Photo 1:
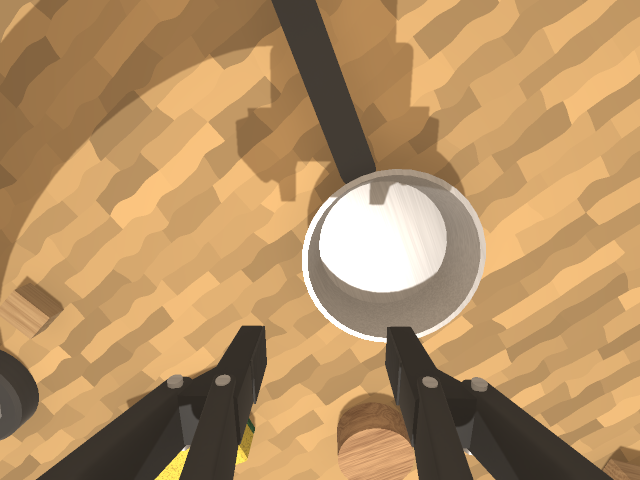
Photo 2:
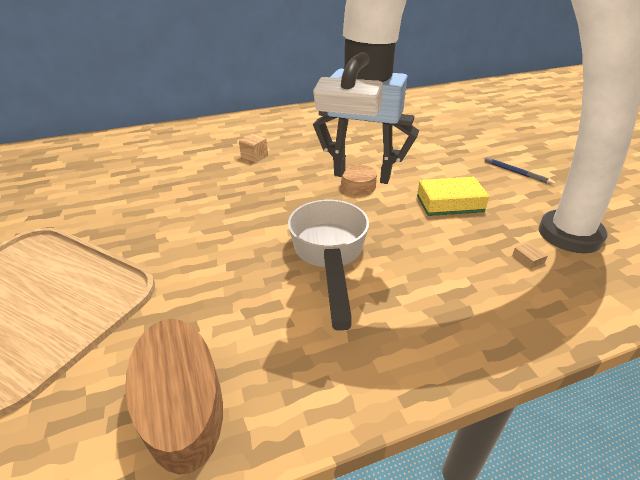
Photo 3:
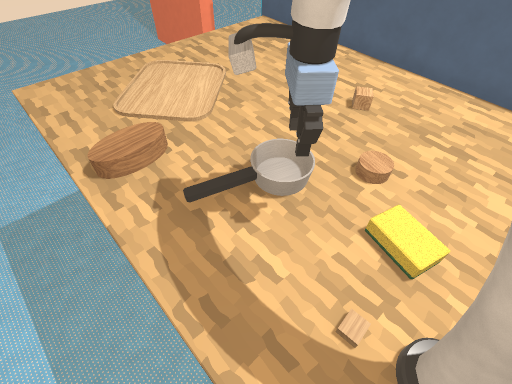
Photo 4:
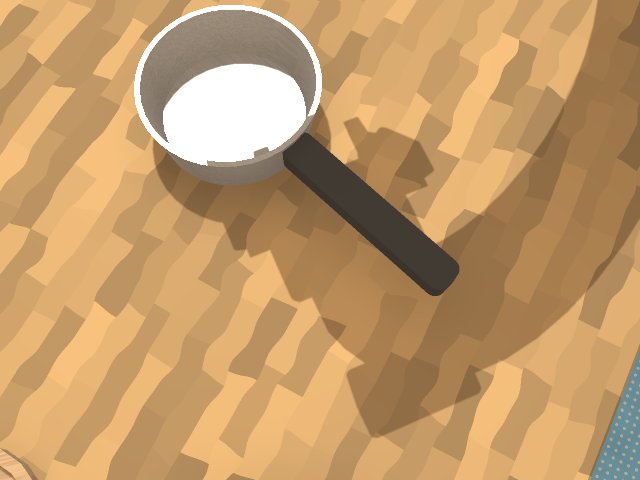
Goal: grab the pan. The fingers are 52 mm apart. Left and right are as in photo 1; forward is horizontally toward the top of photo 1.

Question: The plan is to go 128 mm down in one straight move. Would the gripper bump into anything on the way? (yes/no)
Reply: yes
